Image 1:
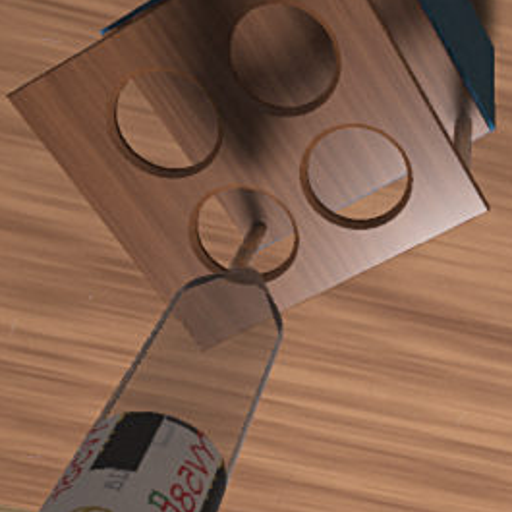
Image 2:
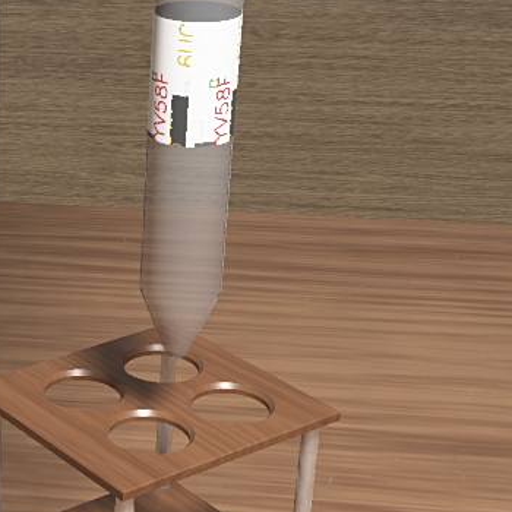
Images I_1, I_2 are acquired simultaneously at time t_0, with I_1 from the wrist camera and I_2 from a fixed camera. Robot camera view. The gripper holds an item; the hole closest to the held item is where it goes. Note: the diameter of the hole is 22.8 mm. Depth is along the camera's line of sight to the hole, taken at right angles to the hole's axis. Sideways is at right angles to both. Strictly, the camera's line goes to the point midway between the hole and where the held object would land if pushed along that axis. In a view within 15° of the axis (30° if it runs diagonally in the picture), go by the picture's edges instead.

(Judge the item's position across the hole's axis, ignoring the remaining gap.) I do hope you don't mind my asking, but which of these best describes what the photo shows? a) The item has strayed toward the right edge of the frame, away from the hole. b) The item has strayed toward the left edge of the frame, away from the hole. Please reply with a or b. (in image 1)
a

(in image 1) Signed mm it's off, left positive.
-5.2 mm

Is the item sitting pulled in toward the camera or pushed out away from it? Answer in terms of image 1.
Pulled in toward the camera, 4.2 mm.

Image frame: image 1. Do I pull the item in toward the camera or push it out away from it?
Push it out away from the camera, 4.2 mm.
